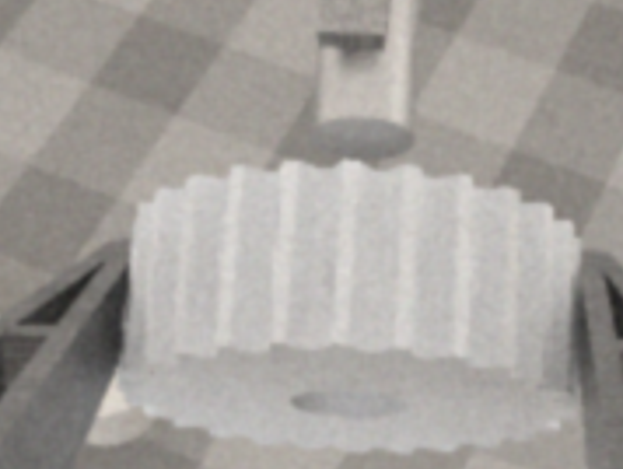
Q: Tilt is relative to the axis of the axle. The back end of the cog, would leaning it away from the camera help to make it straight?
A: No
